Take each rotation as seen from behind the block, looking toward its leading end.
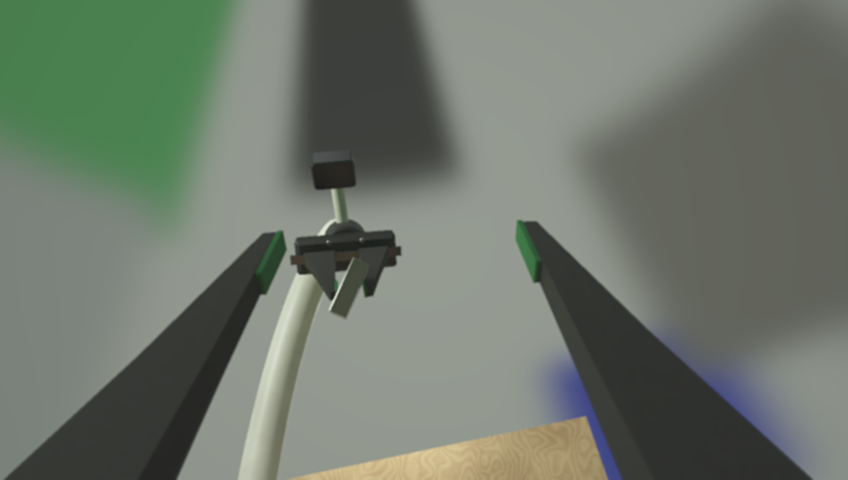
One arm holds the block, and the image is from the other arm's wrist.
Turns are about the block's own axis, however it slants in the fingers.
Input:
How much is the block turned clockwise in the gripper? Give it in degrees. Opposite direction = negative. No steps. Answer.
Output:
-29
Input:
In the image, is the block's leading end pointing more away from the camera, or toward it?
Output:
Toward
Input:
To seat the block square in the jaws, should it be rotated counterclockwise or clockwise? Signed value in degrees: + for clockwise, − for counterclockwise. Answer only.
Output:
+29
